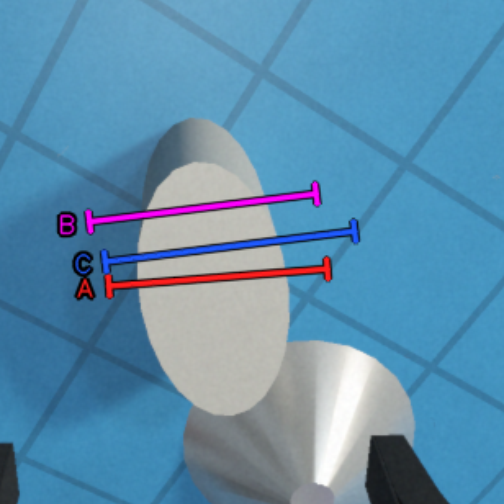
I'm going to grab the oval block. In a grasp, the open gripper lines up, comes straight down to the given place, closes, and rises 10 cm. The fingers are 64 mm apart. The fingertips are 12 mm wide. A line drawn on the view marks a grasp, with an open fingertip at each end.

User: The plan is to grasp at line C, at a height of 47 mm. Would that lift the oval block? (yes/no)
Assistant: no
